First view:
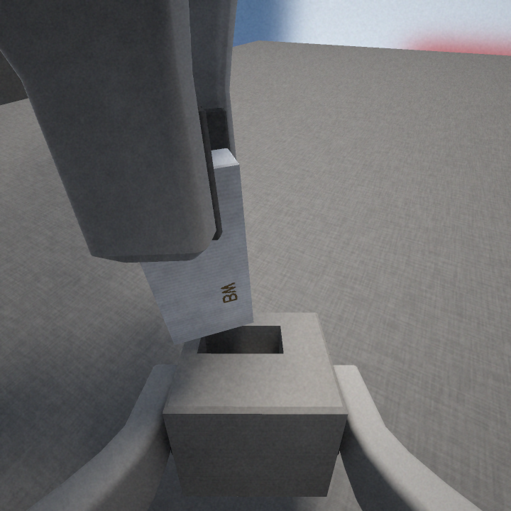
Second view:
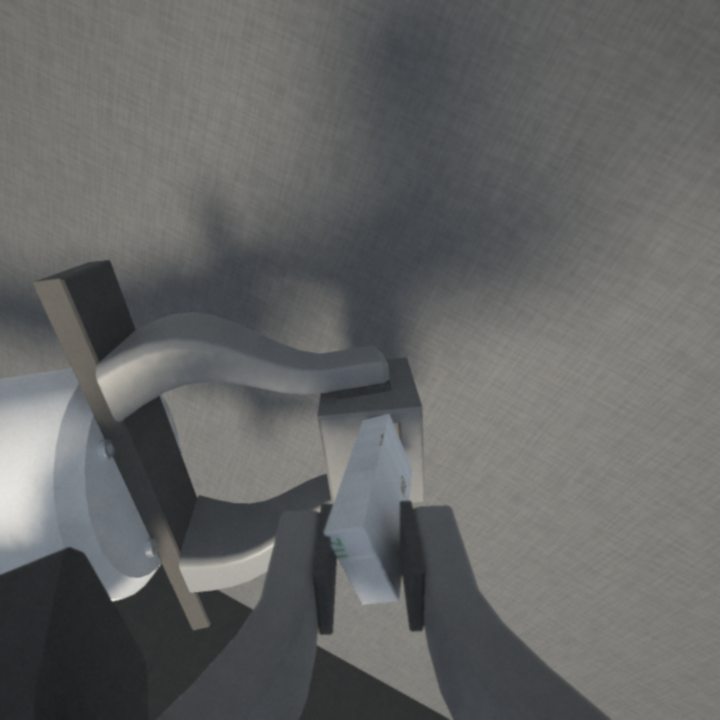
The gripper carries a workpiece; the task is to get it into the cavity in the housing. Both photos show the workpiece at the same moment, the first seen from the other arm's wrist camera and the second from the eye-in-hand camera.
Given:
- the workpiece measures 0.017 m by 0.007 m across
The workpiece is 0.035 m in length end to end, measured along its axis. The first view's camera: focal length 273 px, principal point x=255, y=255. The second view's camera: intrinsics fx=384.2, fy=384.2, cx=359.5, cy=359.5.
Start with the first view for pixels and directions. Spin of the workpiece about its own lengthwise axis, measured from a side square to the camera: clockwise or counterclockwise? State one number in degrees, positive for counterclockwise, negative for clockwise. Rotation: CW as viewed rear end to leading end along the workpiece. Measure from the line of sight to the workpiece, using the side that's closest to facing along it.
-1

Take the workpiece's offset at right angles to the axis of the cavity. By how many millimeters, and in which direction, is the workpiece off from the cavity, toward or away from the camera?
1.2 mm away from the camera

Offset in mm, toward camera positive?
-1.2 mm

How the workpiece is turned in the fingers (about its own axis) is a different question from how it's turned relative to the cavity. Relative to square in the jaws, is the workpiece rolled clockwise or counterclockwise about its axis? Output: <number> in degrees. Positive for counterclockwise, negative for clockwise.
20

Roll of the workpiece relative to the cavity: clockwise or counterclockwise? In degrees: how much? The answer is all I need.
Counterclockwise, 17 degrees

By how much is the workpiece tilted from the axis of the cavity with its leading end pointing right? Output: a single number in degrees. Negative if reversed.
5

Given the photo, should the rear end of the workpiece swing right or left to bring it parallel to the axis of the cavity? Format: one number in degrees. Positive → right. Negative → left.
5

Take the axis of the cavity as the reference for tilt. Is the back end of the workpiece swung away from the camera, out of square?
No

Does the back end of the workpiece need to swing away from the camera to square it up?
Yes
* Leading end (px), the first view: x=212, y=321
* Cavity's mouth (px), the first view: x=241, y=338
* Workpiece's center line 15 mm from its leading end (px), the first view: x=200, y=271
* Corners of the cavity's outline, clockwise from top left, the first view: x=203, y=325, x=280, y=325, x=283, y=353, x=196, y=353
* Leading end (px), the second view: x=387, y=445
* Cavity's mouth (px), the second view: x=386, y=452
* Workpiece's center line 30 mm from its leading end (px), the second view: x=367, y=542
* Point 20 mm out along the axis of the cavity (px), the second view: x=394, y=510
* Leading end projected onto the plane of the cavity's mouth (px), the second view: x=386, y=433
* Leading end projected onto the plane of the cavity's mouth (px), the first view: x=214, y=337
